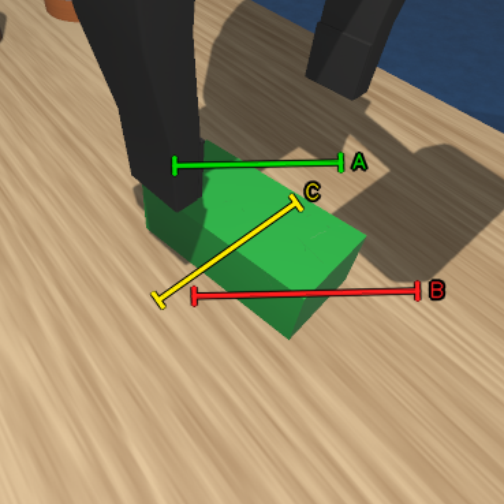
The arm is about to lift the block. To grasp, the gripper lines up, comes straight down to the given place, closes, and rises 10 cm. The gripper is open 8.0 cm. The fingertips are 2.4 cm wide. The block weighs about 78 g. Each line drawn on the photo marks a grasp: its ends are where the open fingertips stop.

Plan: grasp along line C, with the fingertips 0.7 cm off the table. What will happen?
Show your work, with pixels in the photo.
Open fingertips: (158, 300) and (296, 202)
Way in: clear.
The fingers overlap it by 2.1 cm from their tips.
Width at the pads: 3.9 cm
Once gripped, the pads press on it head-on.
Weight: about 78 g
Center of mass: (244, 231), 0.1 cm horizontally from the middle of where it's gripped
The pads can hold that.
Answer: It's held firmly, and lifts cleanly.
